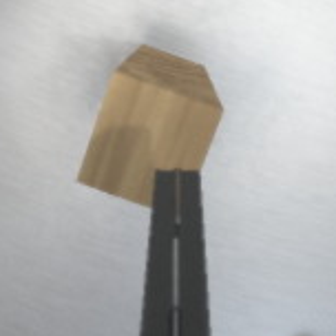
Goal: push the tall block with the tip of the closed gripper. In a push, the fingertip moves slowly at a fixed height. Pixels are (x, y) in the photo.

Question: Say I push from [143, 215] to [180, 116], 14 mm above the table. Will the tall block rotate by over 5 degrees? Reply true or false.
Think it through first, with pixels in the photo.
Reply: In the photo, it goes mostly up.
The center of mass is at [156, 109]. Projected to the push's height, it's at [160, 92].
The push's line passes right of the center of mass.
Pushing up, right of the center of mass, turns it counterclockwise.
Answer: true
